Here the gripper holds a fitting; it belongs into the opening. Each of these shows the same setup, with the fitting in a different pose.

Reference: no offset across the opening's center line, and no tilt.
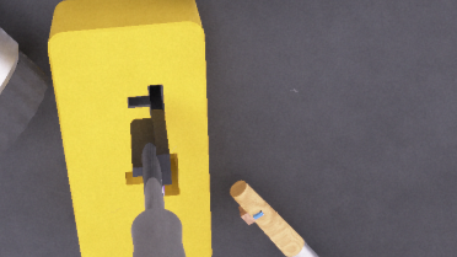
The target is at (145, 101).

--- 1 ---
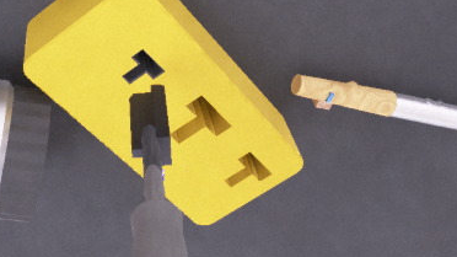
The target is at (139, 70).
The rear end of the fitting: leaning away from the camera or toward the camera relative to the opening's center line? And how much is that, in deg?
away, 3°

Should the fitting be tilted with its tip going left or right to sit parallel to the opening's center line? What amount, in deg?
left, 4°

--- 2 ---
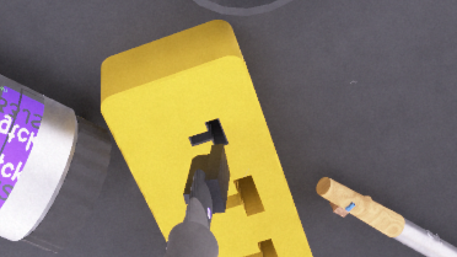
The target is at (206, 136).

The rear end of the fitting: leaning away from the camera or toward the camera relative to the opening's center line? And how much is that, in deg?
toward, 14°

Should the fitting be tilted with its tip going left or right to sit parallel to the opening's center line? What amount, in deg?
left, 11°

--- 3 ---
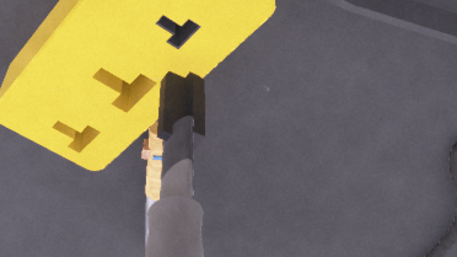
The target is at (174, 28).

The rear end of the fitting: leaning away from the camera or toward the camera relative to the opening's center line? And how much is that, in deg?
away, 1°

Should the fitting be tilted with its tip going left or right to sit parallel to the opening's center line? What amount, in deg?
right, 2°

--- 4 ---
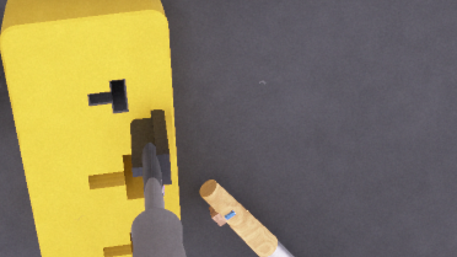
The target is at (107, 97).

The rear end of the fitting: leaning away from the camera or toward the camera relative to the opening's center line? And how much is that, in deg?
0°

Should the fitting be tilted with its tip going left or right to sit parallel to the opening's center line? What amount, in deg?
left, 4°

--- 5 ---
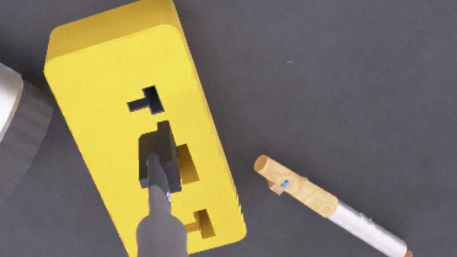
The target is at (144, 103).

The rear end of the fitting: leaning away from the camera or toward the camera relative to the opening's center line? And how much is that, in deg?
toward, 4°

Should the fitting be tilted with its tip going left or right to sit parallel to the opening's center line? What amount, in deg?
left, 2°

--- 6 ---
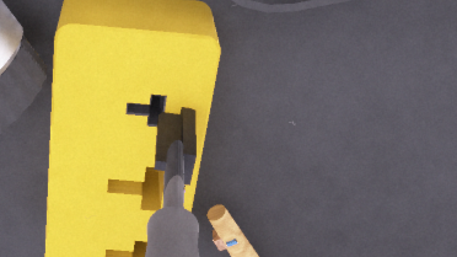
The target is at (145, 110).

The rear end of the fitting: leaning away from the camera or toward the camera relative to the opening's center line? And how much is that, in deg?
away, 1°

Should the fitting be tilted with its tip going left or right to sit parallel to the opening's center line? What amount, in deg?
left, 4°

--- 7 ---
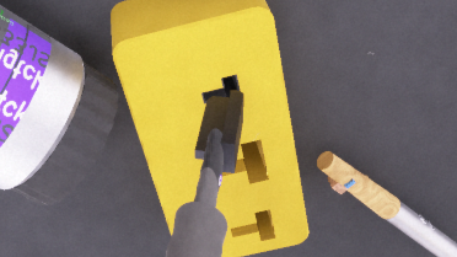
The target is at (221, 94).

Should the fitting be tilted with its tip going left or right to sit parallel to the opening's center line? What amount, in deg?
left, 18°
